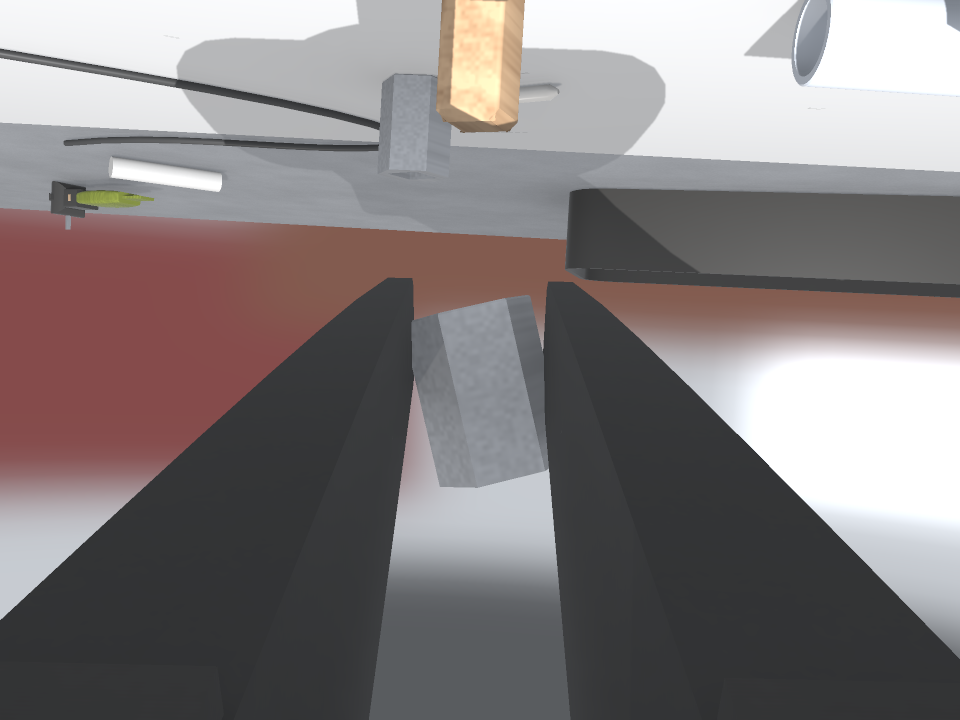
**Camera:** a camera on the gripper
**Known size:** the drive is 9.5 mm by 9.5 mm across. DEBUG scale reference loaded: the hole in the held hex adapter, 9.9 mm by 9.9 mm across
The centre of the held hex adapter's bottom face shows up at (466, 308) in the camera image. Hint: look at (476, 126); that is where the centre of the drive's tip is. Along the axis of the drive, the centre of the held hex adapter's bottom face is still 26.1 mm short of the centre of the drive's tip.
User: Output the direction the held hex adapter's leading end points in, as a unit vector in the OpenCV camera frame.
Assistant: [-0.22, -0.97, -0.03]
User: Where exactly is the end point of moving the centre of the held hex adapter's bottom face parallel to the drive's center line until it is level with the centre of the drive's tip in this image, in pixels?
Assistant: (476, 133)
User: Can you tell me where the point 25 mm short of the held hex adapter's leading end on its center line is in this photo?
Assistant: (503, 469)
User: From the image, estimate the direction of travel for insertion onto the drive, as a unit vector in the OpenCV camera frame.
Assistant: [0.06, -1.00, -0.04]
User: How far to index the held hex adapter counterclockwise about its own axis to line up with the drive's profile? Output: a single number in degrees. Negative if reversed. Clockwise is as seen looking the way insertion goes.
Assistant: -4
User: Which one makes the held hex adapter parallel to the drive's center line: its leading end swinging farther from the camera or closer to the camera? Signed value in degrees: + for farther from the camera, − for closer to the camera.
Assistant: -1
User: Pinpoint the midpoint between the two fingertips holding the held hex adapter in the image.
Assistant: (479, 329)
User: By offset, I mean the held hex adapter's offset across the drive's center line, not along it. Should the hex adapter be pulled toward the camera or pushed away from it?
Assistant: pulled
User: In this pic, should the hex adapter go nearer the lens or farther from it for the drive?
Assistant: Nearer
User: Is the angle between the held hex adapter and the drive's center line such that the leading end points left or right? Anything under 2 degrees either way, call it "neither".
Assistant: Left
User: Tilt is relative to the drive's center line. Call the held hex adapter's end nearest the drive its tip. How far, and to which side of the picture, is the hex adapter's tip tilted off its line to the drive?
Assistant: 16° to the left
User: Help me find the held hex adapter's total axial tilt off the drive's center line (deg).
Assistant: 16 degrees
